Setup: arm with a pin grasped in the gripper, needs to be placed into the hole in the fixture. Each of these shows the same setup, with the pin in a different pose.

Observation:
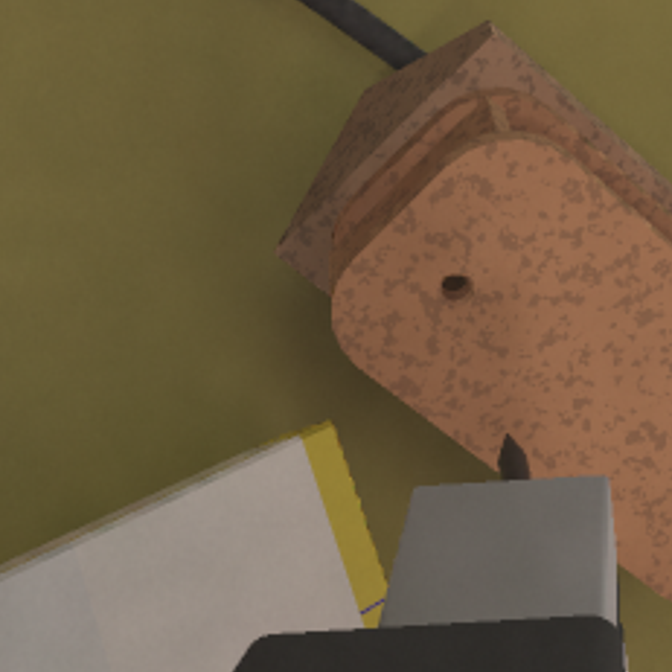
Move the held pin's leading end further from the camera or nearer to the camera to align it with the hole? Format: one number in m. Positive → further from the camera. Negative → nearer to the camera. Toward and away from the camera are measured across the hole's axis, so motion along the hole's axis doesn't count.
0.0002
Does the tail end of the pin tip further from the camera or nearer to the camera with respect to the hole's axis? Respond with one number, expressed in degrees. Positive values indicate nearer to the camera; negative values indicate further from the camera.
2

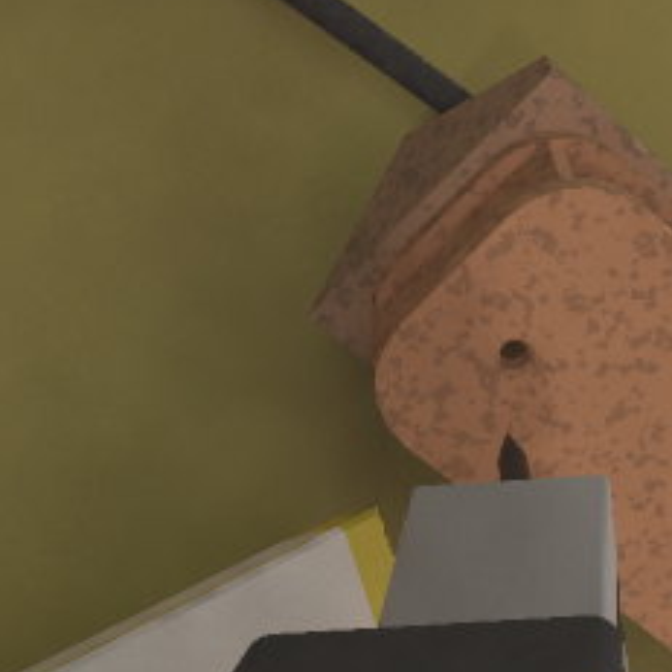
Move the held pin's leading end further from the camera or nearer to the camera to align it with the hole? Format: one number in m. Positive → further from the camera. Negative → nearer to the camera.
-0.0019
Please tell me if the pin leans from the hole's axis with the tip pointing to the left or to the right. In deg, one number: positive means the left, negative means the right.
0
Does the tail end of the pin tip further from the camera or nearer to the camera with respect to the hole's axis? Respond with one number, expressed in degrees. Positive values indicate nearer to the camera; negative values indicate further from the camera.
0

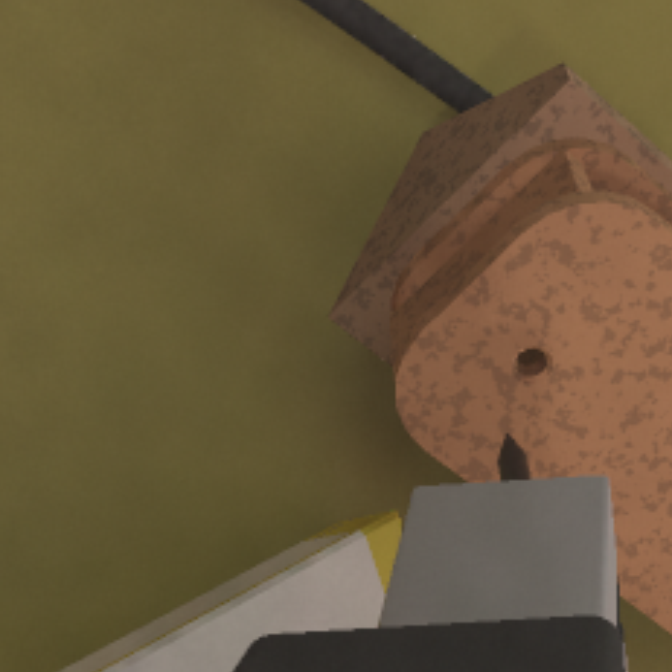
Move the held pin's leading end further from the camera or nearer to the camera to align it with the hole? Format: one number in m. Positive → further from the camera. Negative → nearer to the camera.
0.0008
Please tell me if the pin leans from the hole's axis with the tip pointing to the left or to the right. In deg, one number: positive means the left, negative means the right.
1
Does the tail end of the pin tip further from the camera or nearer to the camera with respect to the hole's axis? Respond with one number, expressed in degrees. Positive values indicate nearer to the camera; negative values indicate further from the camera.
3
